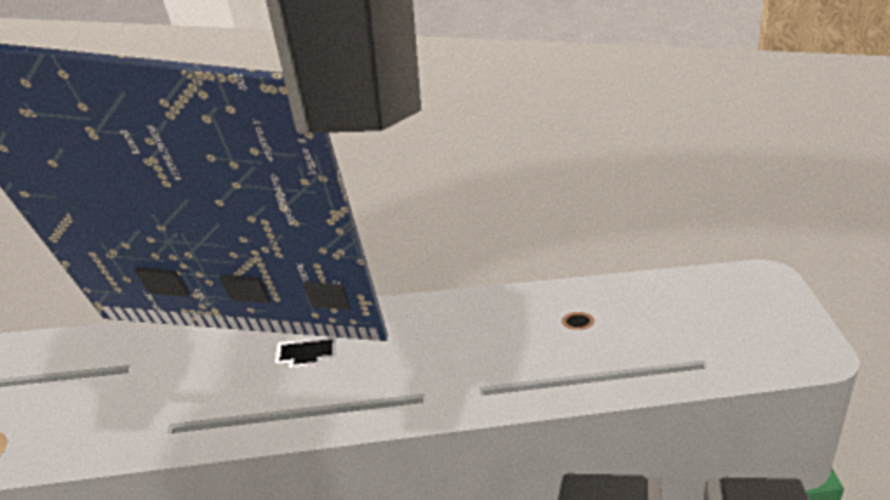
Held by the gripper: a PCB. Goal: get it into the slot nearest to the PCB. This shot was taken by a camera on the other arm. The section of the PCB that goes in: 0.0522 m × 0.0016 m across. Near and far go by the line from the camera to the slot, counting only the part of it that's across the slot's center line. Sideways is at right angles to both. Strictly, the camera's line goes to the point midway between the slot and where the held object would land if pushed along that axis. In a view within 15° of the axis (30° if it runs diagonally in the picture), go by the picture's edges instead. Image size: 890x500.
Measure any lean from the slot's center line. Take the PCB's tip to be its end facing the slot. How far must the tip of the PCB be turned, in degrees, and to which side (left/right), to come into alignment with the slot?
5 degrees, left
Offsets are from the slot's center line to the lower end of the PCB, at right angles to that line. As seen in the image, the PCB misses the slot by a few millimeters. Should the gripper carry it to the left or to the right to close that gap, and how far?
To the right, 3.6 mm
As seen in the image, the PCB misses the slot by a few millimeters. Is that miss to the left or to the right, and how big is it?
To the left, 3.6 mm
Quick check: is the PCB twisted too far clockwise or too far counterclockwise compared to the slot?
clockwise
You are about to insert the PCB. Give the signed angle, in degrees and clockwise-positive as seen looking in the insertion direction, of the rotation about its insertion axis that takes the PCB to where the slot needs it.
-13°
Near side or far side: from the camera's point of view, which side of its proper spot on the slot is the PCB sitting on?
Near side
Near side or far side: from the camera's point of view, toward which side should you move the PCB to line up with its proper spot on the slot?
Far side
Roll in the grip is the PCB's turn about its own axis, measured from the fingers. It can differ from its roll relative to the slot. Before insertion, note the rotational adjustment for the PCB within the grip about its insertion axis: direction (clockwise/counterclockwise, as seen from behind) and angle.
Counterclockwise, 2°
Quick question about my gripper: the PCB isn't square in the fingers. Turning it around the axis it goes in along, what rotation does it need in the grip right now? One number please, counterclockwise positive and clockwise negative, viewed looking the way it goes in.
2°
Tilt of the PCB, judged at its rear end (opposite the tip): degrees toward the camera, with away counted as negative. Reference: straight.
18°
